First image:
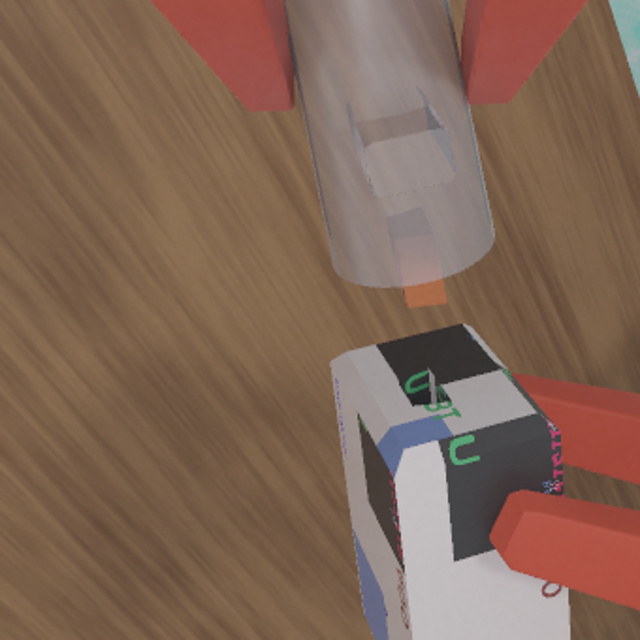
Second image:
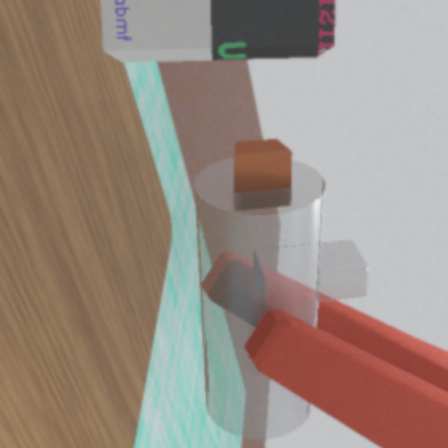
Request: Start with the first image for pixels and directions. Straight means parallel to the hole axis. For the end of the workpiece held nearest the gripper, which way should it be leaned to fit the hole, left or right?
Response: right

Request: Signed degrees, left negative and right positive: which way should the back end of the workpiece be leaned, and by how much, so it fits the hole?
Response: +5°

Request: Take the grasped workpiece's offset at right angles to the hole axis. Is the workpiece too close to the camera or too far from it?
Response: Too close

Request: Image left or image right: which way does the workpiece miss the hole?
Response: Image right

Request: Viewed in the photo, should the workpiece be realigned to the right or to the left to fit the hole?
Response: Left

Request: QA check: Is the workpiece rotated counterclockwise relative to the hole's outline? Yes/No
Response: No
